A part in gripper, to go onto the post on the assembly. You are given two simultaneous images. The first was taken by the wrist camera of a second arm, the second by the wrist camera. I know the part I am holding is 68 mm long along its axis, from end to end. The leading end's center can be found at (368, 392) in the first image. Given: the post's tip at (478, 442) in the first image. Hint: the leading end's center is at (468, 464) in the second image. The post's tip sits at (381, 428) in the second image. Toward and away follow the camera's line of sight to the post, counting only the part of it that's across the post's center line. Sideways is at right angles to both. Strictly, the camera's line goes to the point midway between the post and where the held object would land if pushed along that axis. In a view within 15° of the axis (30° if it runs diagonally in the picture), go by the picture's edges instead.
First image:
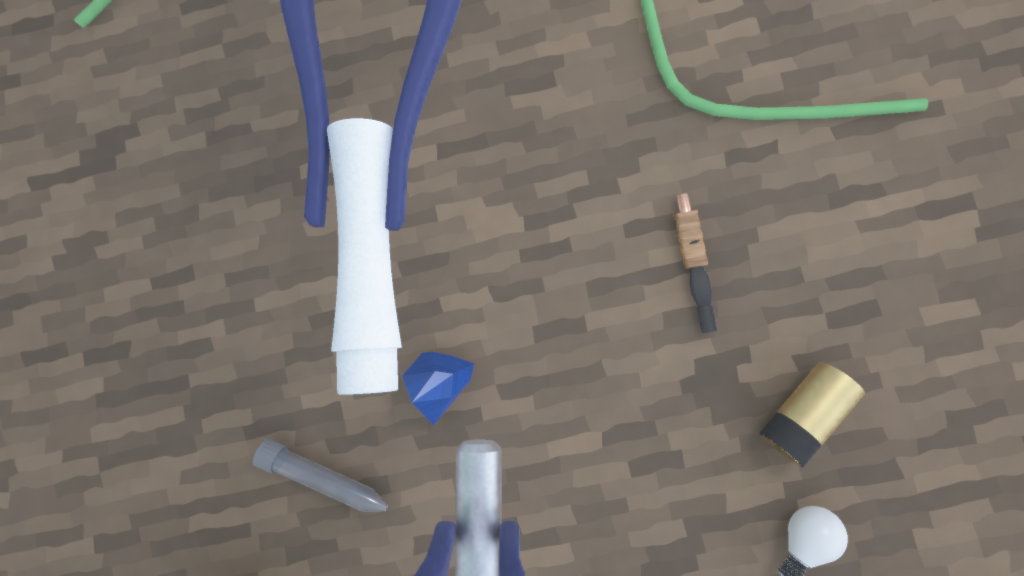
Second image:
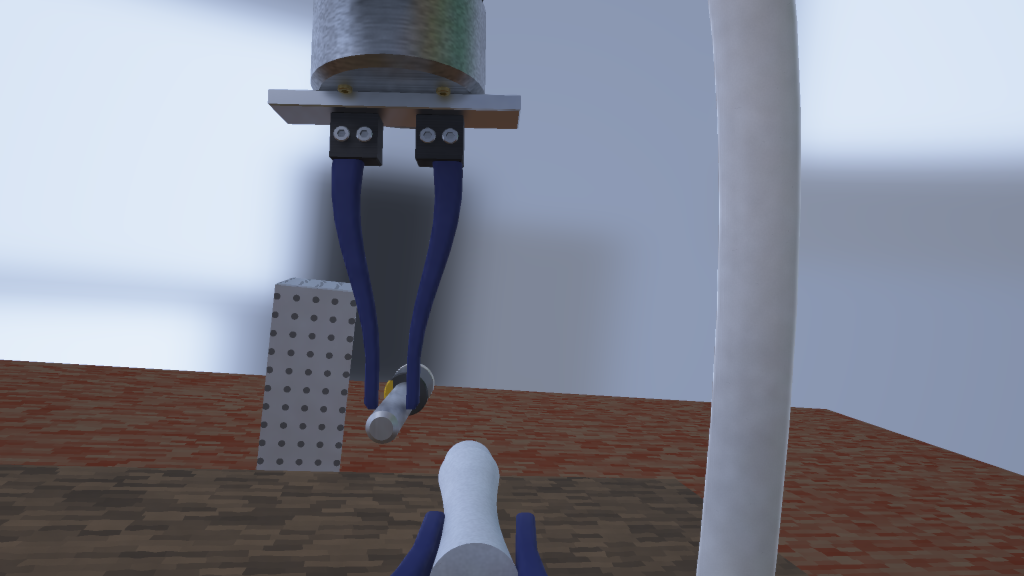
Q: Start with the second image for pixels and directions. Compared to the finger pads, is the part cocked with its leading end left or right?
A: left
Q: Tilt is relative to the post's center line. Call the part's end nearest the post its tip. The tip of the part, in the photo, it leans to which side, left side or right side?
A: left
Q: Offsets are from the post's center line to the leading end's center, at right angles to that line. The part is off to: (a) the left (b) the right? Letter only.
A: b
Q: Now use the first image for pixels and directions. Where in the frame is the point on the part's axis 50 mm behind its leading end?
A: (362, 198)
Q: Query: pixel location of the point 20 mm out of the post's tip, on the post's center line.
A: (479, 357)
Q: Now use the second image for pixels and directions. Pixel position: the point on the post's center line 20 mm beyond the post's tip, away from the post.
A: (368, 447)
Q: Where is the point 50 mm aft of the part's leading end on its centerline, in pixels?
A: (471, 542)
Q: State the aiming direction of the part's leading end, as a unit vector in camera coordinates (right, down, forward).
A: [-0.09, -0.04, 1.00]
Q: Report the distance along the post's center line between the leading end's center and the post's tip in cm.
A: 1.11 cm
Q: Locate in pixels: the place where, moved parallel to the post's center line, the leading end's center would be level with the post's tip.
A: (469, 453)
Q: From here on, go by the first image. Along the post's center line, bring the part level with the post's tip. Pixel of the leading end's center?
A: (367, 437)
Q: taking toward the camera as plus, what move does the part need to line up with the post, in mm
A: +12.0 mm
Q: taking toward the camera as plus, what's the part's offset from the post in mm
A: -12.0 mm
